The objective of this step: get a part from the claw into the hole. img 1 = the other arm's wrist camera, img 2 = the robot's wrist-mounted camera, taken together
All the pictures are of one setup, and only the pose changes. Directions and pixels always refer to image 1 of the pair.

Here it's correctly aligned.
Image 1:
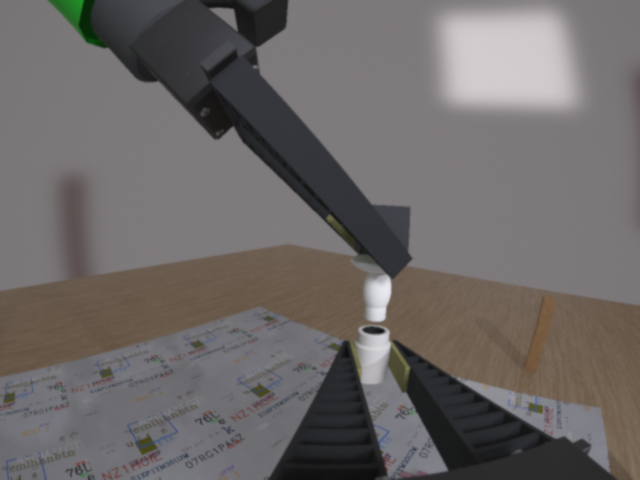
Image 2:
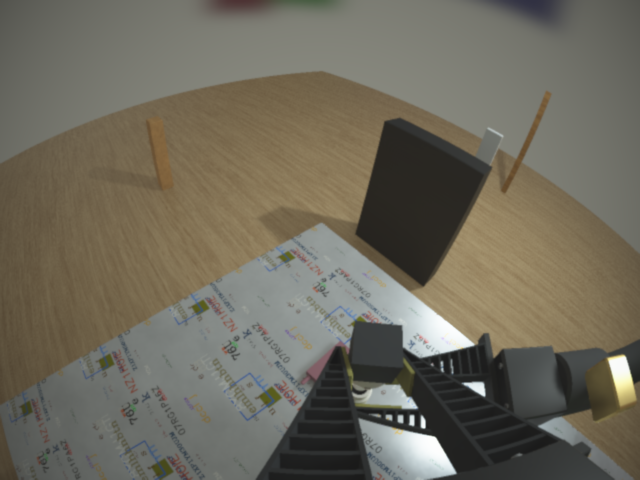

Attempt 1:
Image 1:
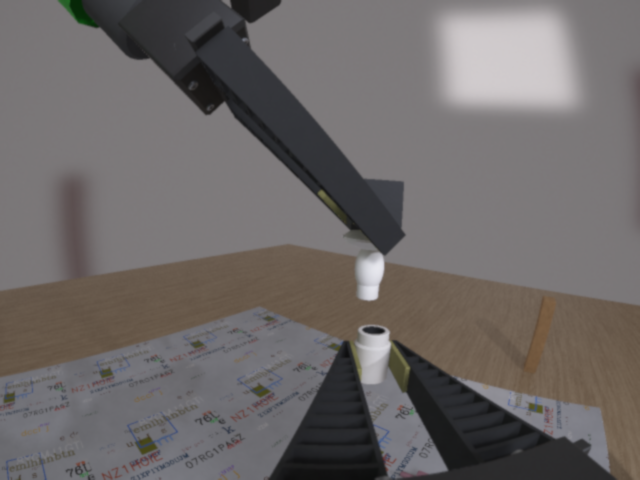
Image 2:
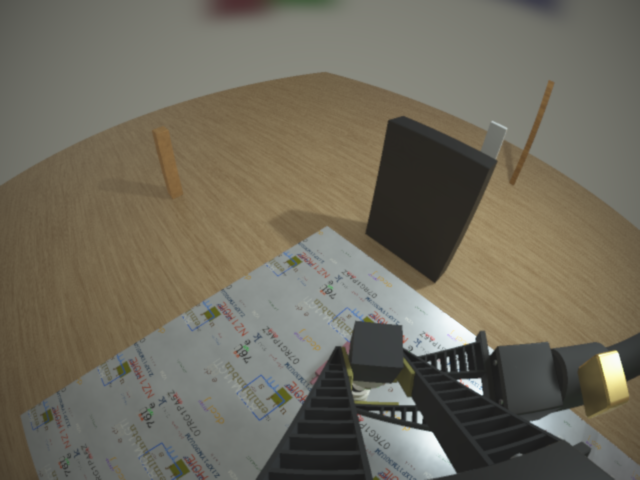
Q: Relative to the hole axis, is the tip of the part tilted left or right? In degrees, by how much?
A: left, 1°

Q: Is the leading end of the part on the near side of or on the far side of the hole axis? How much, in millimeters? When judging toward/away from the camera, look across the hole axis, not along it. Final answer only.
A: near side, 2 mm

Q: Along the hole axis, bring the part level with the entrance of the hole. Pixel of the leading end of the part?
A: (364, 331)

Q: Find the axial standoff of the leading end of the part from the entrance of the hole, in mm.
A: 20 mm

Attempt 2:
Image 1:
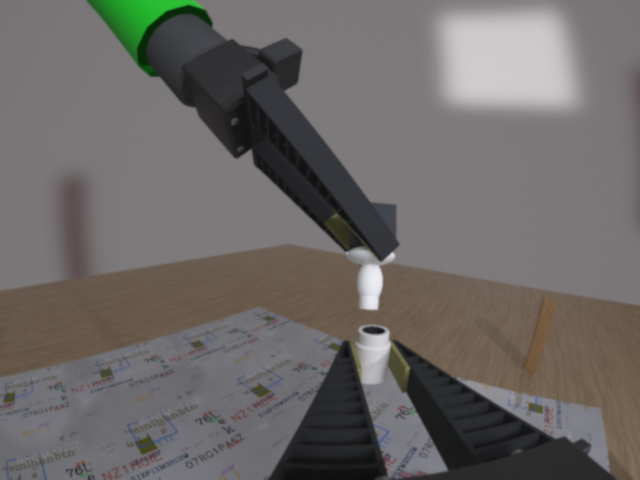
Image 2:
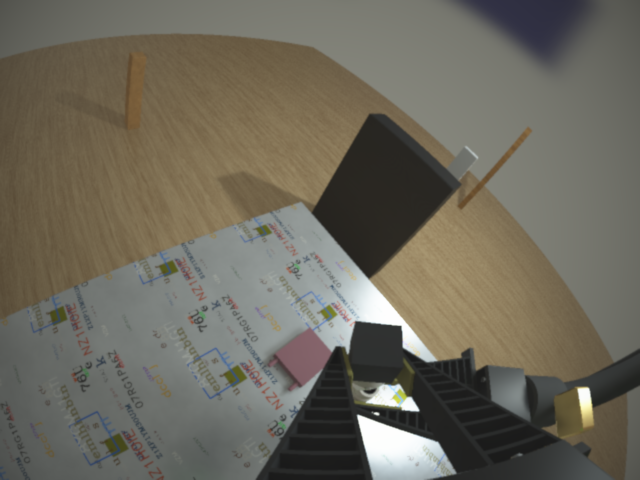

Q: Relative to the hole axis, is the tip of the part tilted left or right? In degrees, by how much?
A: right, 1°

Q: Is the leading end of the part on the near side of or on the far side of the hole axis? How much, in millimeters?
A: far side, 10 mm

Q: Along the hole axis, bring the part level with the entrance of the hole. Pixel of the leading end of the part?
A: (367, 323)

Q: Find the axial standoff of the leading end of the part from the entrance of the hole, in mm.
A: 9 mm
